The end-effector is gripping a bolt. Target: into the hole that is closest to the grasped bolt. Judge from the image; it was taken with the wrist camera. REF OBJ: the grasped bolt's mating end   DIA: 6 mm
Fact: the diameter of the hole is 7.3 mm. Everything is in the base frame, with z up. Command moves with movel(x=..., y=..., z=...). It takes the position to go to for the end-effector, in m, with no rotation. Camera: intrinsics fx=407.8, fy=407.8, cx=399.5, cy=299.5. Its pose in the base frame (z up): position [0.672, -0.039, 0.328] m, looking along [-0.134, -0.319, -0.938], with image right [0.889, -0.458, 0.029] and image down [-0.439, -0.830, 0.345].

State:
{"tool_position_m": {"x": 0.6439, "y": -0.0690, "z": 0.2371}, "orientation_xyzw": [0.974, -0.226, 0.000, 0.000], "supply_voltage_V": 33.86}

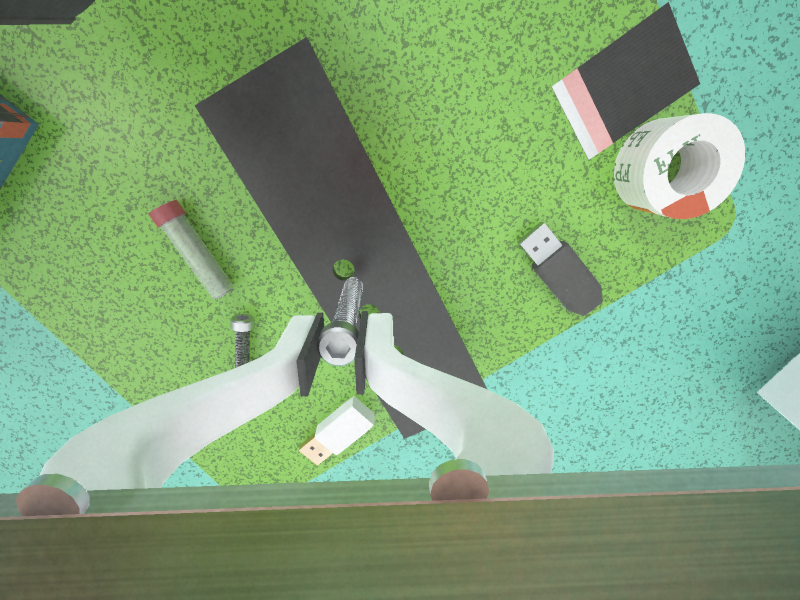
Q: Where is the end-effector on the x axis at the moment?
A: 0.6439 m
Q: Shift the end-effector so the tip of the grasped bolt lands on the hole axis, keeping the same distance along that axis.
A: movel(x=0.6412, y=-0.0652, z=0.2371)
